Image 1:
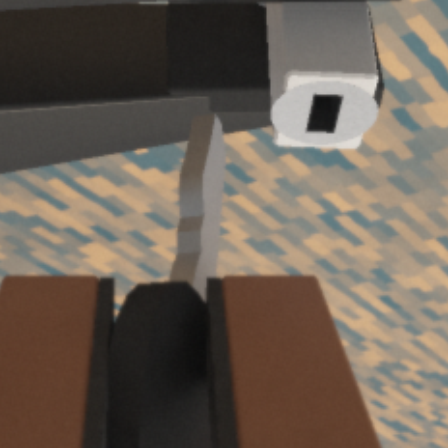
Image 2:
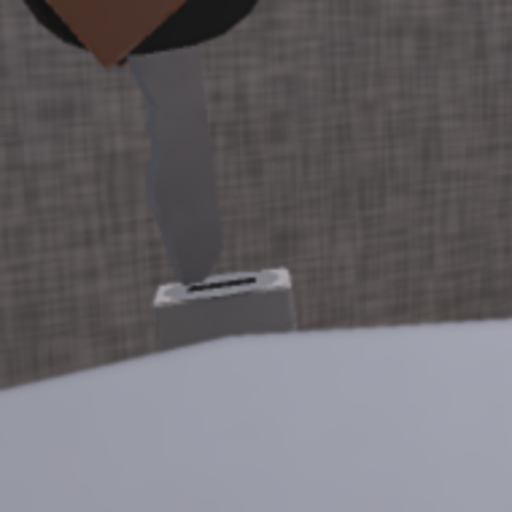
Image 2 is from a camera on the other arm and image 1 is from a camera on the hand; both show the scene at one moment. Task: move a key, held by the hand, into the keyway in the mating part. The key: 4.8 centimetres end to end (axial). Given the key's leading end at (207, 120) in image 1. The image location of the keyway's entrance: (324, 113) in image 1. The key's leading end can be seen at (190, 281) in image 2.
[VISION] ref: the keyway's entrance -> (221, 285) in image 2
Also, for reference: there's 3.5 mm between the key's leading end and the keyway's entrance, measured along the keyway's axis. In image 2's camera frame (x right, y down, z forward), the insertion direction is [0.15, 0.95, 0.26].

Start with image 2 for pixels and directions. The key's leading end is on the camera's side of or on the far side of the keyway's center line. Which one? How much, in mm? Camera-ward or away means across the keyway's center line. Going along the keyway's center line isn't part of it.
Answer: 14.2 mm to the camera's side
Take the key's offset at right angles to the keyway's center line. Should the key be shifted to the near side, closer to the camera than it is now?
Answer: No
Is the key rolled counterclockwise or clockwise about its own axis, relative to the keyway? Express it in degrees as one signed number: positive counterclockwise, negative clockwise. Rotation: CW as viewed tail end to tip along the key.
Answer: 22.9
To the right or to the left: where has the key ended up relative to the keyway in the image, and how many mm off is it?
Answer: To the left, 3.2 mm
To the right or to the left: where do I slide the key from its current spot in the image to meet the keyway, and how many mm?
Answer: To the right, 3.2 mm
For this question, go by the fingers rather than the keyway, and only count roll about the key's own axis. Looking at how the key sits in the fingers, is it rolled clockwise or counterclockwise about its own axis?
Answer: Counterclockwise
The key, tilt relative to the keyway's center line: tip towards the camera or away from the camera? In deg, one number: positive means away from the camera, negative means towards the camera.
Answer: 5.0
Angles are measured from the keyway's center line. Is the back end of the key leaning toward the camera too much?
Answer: Yes
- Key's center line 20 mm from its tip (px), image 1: (191, 279)
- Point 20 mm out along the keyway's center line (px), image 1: (338, 265)
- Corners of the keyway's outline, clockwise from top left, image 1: (313, 93), (343, 94), (334, 132), (305, 131)
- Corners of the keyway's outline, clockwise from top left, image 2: (187, 287), (255, 277), (256, 283), (186, 293)
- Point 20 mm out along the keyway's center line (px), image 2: (194, 101)
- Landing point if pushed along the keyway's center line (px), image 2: (195, 314)
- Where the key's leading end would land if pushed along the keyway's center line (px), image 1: (207, 96)
